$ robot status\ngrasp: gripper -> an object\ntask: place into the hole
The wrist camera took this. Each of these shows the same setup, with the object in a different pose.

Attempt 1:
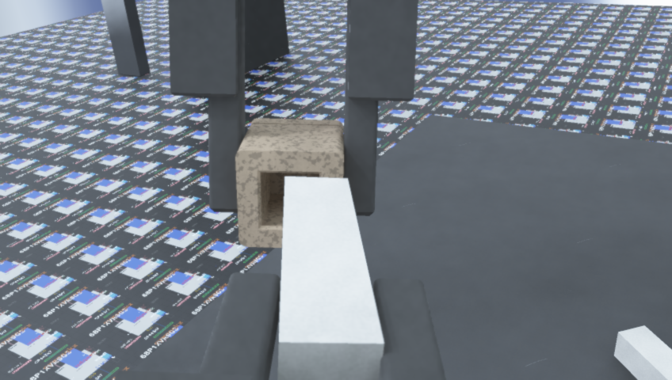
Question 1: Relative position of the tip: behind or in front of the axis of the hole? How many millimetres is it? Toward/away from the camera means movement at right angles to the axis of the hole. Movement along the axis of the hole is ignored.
5.0 mm in front
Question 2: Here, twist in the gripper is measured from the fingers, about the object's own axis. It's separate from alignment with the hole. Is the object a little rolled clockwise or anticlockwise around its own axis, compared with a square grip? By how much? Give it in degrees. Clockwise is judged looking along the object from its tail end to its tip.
1.2° clockwise
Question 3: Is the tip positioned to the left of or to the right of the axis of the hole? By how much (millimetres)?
8.1 mm right
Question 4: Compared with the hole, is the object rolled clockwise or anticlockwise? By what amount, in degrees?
2.3° clockwise
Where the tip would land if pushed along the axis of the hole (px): (316, 190)
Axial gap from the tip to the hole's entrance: 12.2 mm

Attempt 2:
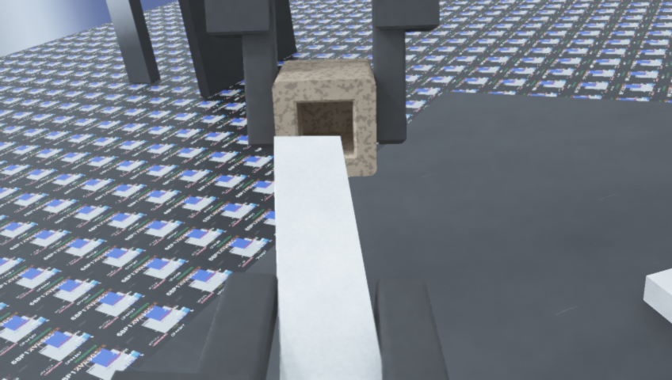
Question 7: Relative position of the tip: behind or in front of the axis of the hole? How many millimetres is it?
1.2 mm behind
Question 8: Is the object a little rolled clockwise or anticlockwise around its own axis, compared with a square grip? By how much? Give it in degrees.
0.9° clockwise
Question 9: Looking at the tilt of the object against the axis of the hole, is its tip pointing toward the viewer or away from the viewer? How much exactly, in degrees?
15.4° toward
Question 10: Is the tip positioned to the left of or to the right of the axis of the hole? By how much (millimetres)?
4.8 mm left
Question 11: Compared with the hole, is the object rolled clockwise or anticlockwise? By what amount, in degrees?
4.3° clockwise
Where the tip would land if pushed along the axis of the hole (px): (311, 131)
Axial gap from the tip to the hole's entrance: 31.3 mm

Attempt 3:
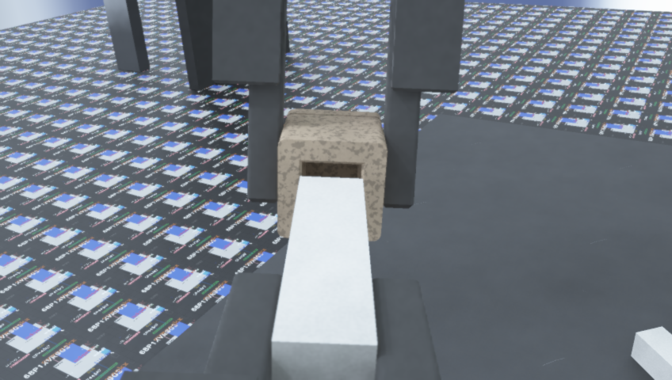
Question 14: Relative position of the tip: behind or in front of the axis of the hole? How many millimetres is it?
0.0 mm
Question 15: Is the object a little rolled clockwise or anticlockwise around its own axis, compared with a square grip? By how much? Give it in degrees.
0.0°
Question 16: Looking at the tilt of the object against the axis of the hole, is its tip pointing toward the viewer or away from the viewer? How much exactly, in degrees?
0.0°
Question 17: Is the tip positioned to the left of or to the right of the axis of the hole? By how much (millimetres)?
0.0 mm
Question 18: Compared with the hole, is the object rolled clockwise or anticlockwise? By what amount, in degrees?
0.0°
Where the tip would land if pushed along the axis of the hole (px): (330, 191)
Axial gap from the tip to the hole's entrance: 11.3 mm

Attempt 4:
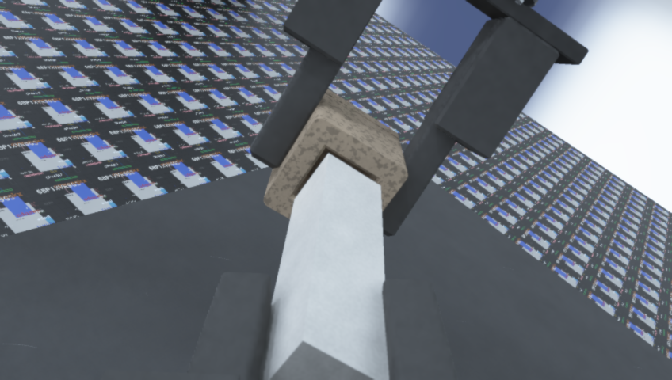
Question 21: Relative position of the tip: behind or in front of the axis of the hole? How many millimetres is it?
1.7 mm in front
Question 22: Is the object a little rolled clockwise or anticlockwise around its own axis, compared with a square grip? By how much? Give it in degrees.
31.5° clockwise
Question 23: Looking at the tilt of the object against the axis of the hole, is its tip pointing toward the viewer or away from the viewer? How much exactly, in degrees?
4.0° toward
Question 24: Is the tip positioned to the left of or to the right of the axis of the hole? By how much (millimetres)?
0.8 mm right
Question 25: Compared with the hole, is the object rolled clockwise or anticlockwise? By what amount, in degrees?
1.2° clockwise
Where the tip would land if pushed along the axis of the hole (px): (337, 183)
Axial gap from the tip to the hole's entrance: 7.4 mm

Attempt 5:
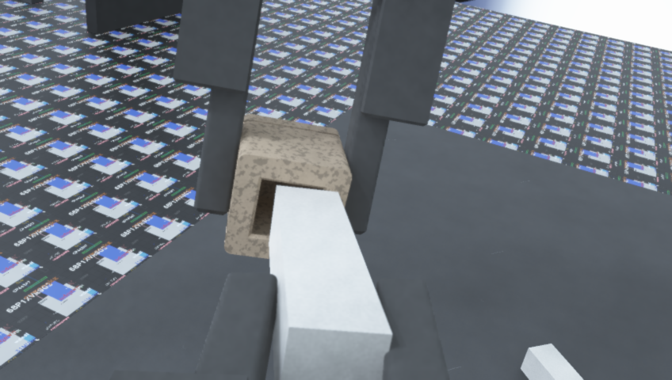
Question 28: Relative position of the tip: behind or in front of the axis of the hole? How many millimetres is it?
1.5 mm behind
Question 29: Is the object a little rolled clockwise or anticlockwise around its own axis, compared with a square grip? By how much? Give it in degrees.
6.4° clockwise
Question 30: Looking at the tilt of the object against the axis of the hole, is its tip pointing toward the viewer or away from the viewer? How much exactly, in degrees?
7.2° away
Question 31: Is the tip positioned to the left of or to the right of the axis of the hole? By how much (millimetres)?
4.8 mm right
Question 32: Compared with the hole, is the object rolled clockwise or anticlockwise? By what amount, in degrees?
2.9° anticlockwise
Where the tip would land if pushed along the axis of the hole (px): (303, 215)
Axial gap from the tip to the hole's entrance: 1.4 mm

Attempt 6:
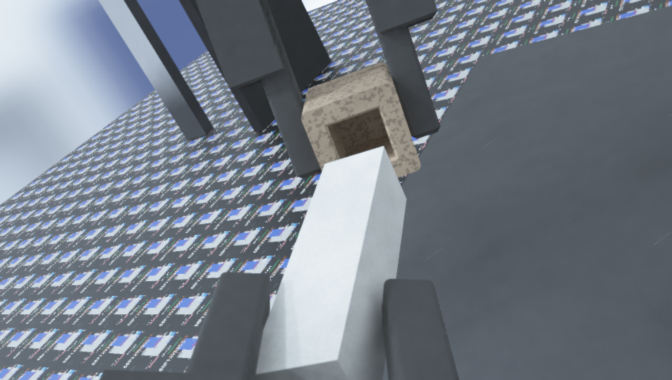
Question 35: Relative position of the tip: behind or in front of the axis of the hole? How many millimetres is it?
0.1 mm behind
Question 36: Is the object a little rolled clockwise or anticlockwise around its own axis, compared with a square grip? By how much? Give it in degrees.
25.9° anticlockwise
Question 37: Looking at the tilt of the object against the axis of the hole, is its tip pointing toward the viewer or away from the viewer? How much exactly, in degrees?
8.6° toward
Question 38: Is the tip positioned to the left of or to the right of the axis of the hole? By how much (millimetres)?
0.1 mm right
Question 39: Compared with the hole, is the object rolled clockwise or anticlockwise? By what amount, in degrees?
2.5° anticlockwise
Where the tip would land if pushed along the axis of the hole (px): (362, 142)
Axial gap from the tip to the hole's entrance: 37.6 mm

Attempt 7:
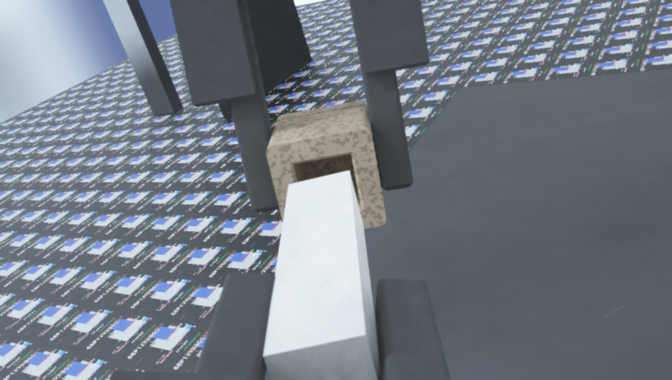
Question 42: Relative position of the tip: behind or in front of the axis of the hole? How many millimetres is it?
0.1 mm behind
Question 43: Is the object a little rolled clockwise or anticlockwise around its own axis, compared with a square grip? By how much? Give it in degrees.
16.1° anticlockwise
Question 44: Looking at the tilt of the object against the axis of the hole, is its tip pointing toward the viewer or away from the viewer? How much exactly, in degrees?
0.3° toward
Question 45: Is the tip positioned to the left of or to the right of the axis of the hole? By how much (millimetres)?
0.0 mm
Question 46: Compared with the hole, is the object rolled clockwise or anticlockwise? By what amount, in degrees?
3.0° anticlockwise
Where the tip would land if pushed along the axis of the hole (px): (327, 187)
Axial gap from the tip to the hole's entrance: 14.7 mm

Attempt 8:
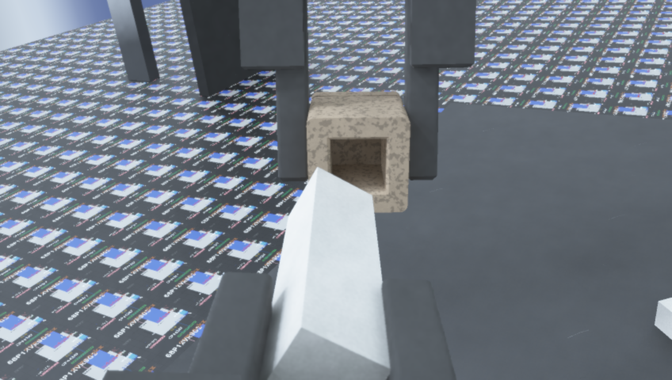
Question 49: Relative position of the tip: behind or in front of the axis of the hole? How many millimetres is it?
3.7 mm behind
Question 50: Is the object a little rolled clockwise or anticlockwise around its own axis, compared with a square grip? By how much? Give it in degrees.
26.8° clockwise
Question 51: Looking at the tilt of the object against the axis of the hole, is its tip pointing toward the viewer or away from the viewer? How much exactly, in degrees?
0.0°
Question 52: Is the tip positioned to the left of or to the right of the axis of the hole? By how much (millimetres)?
9.3 mm left
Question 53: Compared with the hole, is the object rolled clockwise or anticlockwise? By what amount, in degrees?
30.0° clockwise
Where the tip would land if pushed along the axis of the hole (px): (331, 177)
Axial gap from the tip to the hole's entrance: 24.5 mm
